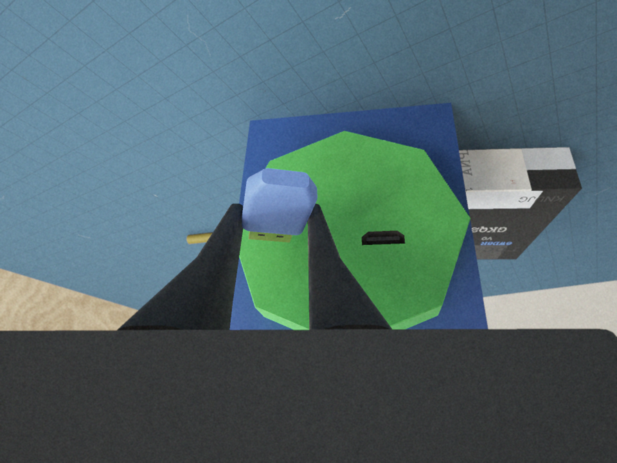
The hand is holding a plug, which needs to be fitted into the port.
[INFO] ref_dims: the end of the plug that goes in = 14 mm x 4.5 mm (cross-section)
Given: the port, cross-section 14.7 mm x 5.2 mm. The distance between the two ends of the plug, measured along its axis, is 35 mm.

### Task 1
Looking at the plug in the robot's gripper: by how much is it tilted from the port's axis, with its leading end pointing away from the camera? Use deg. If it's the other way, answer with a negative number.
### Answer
6
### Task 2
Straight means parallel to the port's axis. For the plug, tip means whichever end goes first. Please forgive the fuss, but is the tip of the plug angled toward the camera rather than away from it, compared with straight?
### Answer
No
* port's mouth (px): [382, 237]
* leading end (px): [269, 235]
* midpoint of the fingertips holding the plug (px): [275, 212]
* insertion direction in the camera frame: [0.16, 0.45, 0.88]
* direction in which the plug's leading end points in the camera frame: [-0.21, 0.44, 0.88]
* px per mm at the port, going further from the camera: 2.6
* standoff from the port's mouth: 0.0085 m
